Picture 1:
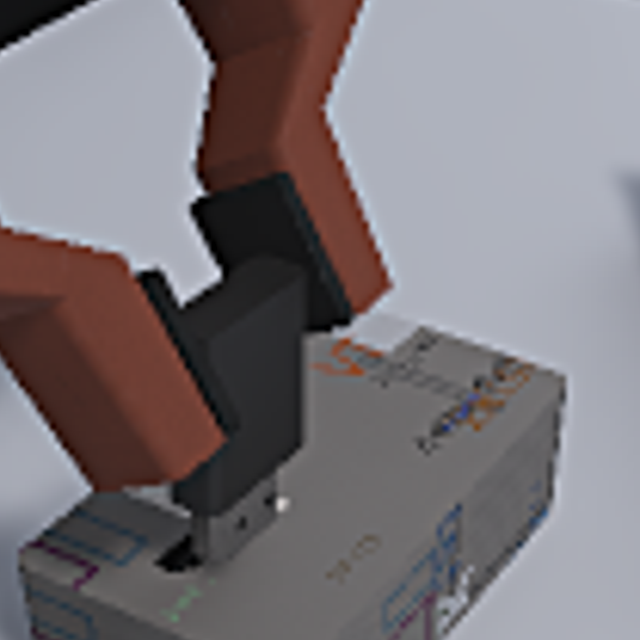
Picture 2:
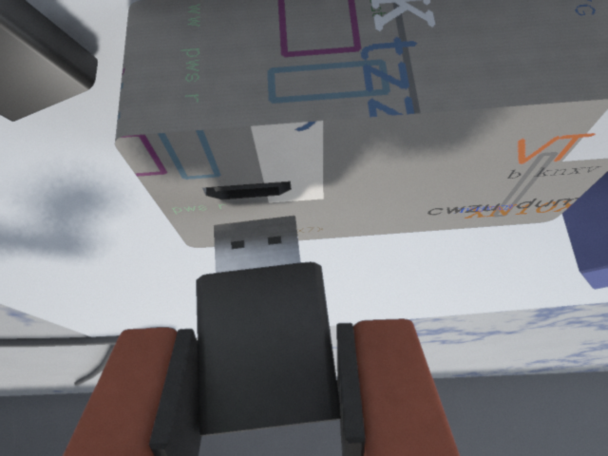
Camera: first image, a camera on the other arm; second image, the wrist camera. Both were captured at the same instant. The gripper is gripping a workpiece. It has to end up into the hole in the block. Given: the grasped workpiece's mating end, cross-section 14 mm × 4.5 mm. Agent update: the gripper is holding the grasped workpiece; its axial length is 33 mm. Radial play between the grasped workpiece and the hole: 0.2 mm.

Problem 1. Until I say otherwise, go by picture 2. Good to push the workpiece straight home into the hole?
Not yet. Swing the workpiece's tail end 2.7° left, pivoting on its tip. Shift the workpiece 1 mm left and 6 mm towards the camera. Then guide it straight in.
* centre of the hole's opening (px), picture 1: (202, 540)
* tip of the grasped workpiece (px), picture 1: (240, 532)
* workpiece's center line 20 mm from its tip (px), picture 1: (237, 395)
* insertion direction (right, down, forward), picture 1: [-0.04, 0.72, 0.69]
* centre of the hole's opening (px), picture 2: (248, 191)
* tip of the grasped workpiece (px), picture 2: (256, 224)
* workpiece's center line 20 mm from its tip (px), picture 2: (265, 339)
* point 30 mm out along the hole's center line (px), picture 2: (252, 379)
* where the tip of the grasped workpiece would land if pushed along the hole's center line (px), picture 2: (255, 206)
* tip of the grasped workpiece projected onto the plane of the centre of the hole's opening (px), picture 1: (242, 554)

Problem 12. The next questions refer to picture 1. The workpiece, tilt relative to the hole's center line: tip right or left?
left

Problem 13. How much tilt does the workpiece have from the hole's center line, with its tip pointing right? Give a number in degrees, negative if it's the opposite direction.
-1.6
